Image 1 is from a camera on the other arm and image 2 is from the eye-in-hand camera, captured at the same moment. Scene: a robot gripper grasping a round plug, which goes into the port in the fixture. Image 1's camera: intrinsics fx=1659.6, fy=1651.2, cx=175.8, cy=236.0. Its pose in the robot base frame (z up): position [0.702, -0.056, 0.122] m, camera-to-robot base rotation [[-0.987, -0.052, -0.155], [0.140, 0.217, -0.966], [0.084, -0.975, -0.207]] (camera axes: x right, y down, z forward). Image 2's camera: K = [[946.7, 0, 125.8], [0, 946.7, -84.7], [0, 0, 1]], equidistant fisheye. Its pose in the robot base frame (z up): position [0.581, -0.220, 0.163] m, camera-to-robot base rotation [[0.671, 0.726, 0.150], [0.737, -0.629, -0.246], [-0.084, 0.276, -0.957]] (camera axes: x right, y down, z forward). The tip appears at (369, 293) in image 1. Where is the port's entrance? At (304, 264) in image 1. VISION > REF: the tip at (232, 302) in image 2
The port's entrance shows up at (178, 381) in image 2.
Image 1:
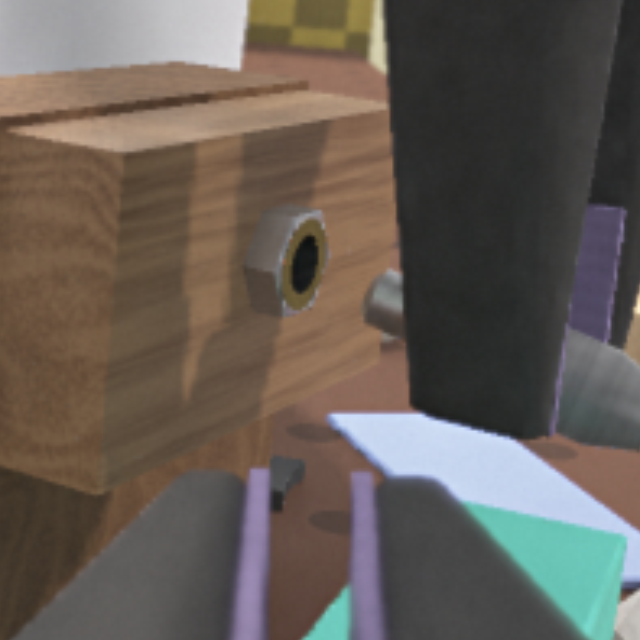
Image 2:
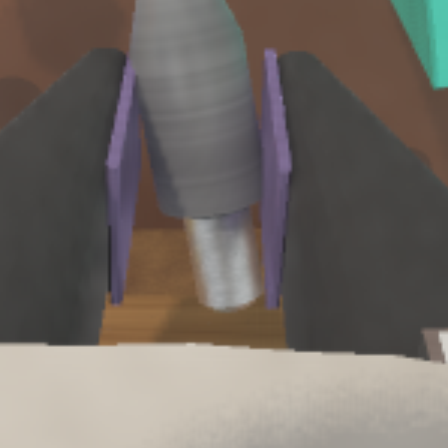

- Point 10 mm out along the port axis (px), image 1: (368, 277)
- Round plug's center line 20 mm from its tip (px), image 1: (507, 355)
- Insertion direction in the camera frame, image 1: [-0.85, -0.18, 0.50]
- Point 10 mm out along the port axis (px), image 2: (177, 325)
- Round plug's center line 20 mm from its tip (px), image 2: (205, 150)
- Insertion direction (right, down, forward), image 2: [0.05, 0.96, 0.27]
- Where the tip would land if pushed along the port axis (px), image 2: (231, 379)
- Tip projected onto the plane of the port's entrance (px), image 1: (281, 274)

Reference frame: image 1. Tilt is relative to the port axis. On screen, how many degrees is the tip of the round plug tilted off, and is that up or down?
12°, up

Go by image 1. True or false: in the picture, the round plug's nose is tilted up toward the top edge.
True

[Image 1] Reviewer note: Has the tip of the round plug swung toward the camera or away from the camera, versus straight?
The tip has swung 13° toward the camera.

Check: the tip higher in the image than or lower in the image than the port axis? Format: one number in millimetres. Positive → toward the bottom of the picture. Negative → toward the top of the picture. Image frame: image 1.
2

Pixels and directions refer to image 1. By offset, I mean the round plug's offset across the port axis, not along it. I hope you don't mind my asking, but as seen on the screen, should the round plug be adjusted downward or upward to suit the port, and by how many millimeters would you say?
Upward, 2 mm

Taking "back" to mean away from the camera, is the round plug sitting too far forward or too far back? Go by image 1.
too far forward

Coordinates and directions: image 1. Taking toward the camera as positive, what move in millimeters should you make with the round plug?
-7 mm

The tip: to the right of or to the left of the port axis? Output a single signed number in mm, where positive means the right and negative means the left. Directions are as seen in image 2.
7
